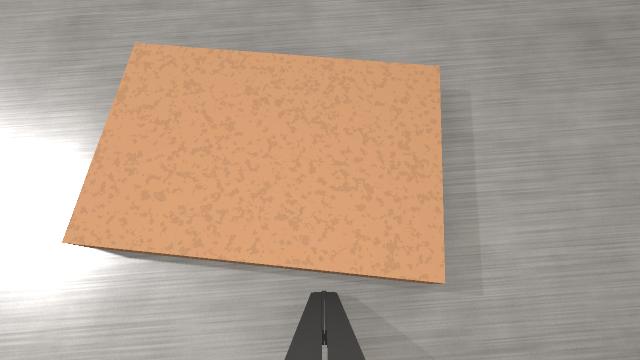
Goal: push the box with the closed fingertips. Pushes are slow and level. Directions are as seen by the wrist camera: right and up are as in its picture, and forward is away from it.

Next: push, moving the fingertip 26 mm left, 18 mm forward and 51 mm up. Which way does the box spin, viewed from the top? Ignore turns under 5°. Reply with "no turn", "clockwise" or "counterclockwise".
no turn
